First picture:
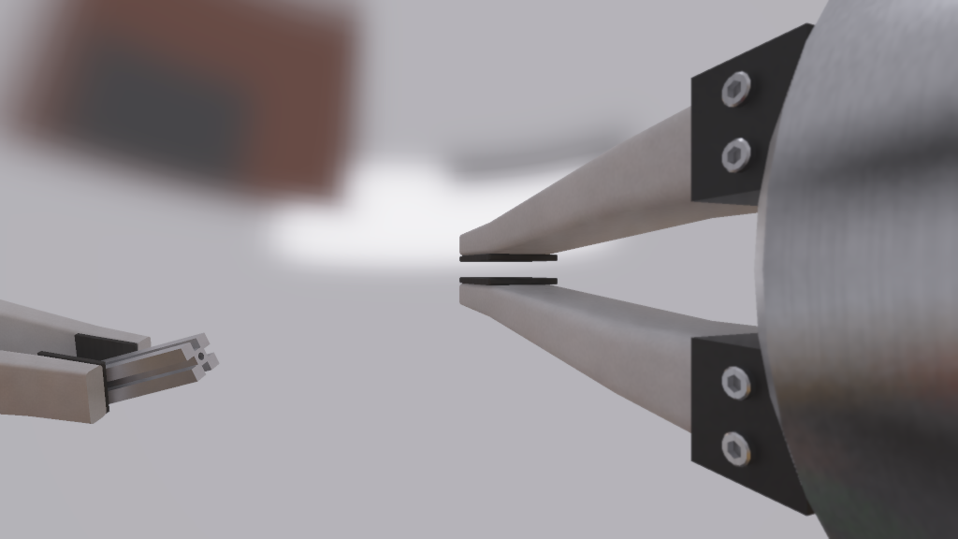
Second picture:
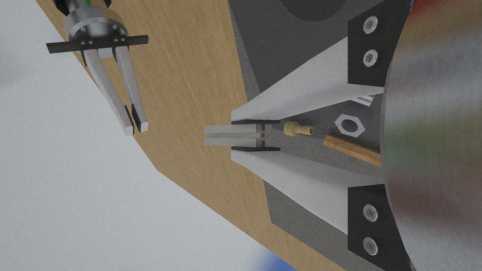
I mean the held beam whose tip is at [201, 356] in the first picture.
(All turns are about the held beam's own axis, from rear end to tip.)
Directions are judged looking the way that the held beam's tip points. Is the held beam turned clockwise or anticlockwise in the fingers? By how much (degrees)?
0 degrees
